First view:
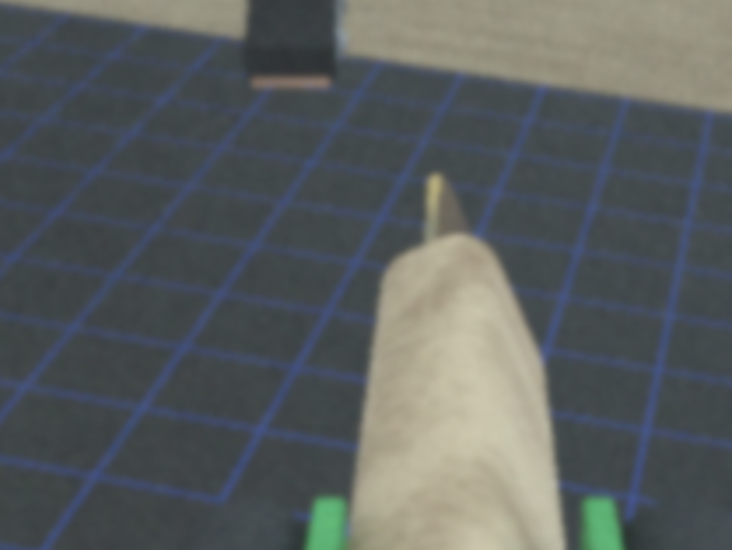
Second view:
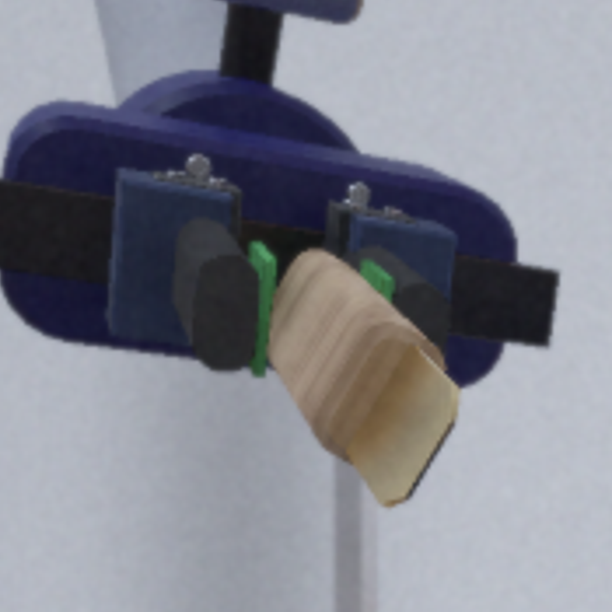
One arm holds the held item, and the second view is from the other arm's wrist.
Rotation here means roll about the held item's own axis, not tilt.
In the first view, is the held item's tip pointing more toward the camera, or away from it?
away
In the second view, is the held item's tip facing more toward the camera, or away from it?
toward
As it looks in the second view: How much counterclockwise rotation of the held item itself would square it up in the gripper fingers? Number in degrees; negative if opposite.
24
